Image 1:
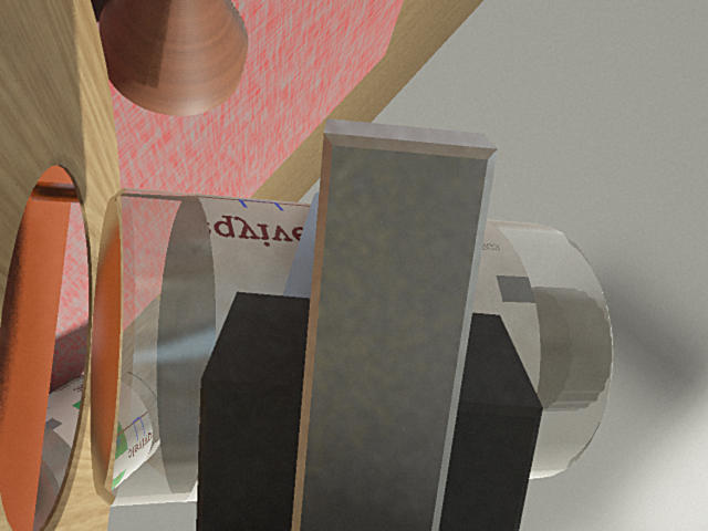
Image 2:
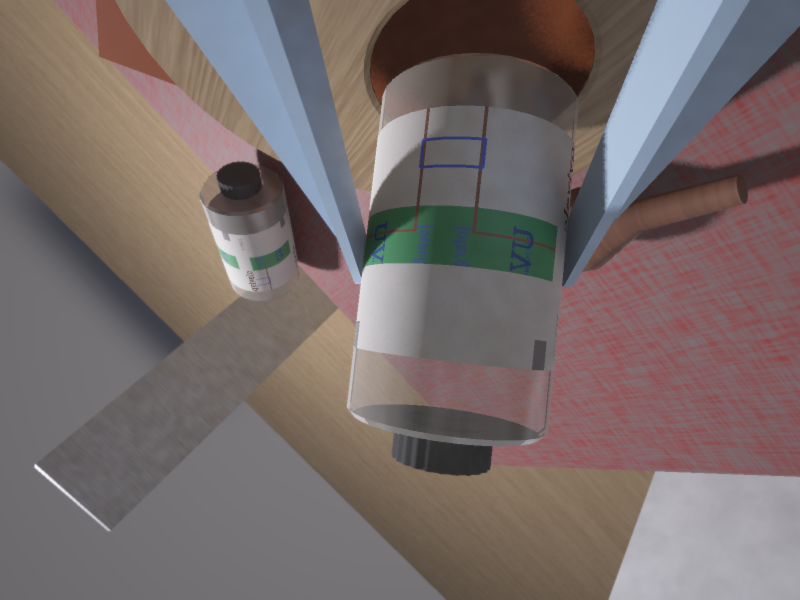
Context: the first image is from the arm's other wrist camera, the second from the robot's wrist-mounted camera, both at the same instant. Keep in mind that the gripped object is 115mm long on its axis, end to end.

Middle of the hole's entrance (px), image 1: [58, 348]
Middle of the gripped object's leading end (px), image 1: [103, 343]
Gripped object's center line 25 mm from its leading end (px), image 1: [226, 344]
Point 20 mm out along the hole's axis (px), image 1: [163, 352]
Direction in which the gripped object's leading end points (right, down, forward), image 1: [-0.92, -0.05, -0.39]
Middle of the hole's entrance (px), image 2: [478, 80]
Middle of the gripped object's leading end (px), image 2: [477, 106]
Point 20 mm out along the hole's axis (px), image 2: [478, 131]
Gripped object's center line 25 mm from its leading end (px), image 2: [469, 181]
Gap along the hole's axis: 7.8 mm
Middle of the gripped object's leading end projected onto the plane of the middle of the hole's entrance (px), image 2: [477, 87]
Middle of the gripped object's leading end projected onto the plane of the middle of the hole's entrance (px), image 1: [62, 341]

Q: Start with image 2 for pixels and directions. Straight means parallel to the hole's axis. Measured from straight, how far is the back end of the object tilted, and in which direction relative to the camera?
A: 14°, away from the camera

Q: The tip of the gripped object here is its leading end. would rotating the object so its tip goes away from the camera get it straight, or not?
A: yes

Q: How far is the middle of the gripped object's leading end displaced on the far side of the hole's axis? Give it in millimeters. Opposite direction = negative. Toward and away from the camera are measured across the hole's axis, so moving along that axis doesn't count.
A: 2.9

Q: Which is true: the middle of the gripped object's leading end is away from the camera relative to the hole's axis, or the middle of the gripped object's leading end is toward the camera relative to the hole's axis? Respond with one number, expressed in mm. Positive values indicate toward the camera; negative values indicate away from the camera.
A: -2.9

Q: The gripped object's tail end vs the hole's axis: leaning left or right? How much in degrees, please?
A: 6 deg left

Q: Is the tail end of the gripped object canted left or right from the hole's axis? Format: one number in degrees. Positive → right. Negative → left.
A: -6

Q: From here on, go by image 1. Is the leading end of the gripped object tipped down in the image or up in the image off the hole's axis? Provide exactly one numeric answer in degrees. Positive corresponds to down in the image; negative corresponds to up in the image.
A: 2

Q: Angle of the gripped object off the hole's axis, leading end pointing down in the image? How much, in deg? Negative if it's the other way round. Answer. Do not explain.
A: 2
